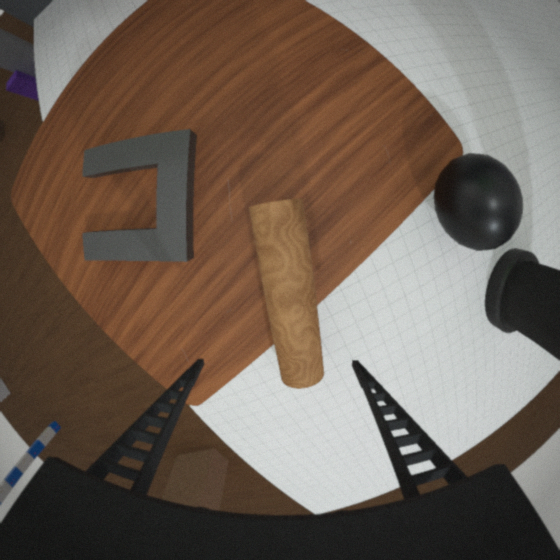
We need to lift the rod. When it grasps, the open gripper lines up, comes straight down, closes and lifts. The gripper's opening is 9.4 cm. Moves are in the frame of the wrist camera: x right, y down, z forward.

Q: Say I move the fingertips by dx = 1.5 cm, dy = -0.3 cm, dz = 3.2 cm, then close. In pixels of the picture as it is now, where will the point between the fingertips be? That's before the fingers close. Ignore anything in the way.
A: (298, 346)

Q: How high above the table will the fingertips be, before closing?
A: 1.9 cm

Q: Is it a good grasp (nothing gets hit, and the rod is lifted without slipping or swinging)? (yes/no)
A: yes

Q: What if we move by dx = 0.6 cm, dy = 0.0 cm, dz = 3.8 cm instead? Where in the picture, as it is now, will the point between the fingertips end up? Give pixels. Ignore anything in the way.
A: (285, 348)

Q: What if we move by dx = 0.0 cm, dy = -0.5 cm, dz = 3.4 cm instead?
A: (278, 342)
